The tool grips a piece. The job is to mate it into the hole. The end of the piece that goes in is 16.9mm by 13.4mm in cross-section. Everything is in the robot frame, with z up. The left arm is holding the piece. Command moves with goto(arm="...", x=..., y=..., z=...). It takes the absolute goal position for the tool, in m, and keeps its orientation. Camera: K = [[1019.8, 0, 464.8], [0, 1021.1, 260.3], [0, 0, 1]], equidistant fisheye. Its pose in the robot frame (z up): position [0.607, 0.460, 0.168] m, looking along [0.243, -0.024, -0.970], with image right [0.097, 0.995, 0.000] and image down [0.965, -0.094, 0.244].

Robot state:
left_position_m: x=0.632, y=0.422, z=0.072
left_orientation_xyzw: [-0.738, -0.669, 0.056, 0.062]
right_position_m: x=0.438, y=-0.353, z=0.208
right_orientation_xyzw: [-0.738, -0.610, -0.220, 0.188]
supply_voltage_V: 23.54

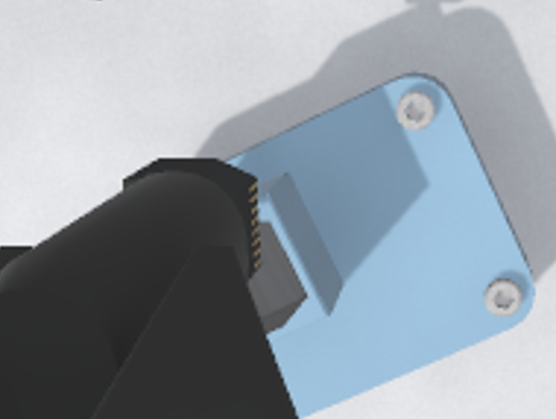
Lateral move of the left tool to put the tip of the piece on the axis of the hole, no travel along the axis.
goto(arm="left", x=0.643, y=0.423, z=0.072)
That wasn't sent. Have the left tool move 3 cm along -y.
goto(arm="left", x=0.632, y=0.392, z=0.072)
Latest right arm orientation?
[-0.738, -0.610, -0.220, 0.188]
